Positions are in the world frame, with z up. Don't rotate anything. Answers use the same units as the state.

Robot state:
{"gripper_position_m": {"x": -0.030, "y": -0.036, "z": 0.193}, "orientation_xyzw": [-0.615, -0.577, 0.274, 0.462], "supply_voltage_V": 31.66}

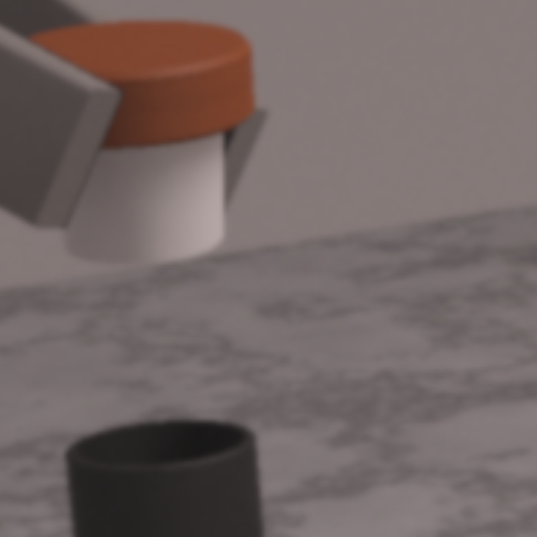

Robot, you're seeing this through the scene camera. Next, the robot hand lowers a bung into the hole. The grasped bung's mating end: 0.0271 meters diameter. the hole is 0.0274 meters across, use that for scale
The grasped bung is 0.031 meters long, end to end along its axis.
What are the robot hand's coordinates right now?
{"x": -0.030, "y": -0.036, "z": 0.193}
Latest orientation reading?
[-0.615, -0.577, 0.274, 0.462]
